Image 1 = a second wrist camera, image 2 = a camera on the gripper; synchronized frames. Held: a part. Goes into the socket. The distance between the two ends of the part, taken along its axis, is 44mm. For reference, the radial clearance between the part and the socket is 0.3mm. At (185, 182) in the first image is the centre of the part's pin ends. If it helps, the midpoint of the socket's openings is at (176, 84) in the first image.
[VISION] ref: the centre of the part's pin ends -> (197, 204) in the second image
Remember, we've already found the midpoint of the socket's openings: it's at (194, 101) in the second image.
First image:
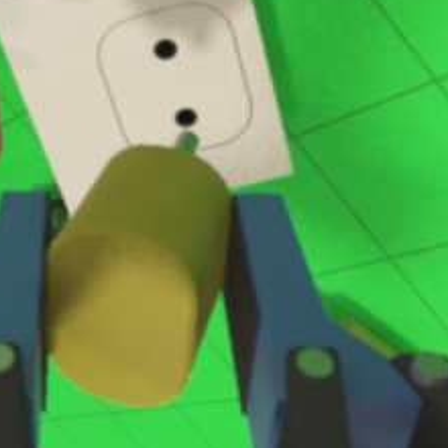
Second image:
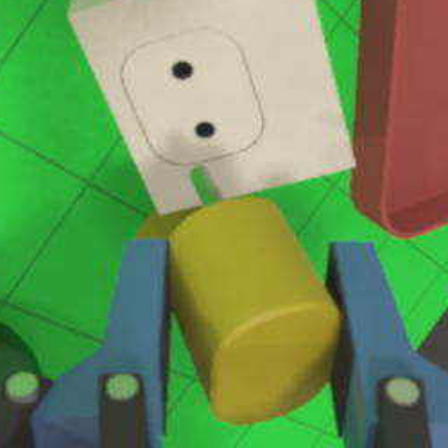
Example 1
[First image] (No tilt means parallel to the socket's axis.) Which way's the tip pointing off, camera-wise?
Away from the camera.

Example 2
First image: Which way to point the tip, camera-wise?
Toward the camera.

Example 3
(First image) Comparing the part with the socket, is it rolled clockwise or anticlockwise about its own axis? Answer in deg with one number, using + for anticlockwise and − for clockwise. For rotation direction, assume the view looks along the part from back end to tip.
-18

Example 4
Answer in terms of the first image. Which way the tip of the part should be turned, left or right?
It should be turned to the left.

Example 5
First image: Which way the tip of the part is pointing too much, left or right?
It points too much to the right.

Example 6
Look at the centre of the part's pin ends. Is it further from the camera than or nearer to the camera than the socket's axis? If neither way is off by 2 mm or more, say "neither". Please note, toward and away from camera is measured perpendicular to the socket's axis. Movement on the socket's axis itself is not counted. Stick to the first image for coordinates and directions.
neither

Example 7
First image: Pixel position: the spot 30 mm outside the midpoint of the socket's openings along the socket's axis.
(184, 157)

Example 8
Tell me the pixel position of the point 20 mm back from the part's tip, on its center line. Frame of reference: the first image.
(157, 238)

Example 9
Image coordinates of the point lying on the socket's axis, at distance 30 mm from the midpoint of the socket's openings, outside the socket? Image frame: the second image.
(194, 174)

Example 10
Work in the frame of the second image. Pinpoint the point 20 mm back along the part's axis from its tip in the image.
(229, 271)

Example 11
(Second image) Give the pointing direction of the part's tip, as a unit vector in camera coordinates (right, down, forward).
[-0.30, -0.63, 0.71]

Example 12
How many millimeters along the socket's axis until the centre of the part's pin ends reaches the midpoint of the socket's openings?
39.6 mm

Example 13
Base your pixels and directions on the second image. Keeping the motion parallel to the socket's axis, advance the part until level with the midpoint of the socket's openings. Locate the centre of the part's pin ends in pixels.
(196, 103)

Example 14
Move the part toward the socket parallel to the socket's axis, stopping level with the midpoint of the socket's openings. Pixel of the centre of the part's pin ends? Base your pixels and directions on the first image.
(173, 81)

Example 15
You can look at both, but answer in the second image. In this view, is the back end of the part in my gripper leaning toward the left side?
No

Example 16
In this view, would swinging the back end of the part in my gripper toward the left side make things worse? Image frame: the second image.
No

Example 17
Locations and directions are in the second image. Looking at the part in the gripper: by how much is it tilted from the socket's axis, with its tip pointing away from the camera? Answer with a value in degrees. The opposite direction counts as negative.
-4

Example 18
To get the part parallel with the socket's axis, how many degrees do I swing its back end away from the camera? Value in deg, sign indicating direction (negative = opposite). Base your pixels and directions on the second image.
-4
